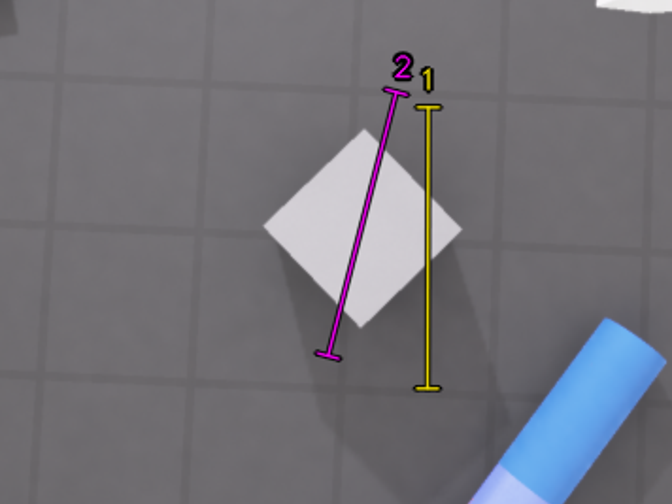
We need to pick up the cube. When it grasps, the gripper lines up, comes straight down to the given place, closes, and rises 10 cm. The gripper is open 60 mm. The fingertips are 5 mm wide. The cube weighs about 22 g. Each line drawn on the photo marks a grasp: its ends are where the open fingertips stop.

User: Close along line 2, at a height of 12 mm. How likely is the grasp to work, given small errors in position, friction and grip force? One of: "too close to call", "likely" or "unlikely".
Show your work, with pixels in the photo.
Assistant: Open fingertips: [328, 355] and [396, 92]
Way in: clear.
The fingers overlap it by 16 mm from their tips.
Width at the pads: 37 mm
Once gripped, the pads press on it about 15° from head-on.
Weight: about 22 g
Center of mass: [361, 229], 0 mm horizontally from the middle of where it's gripped
The pads can hold that.
Answer: likely
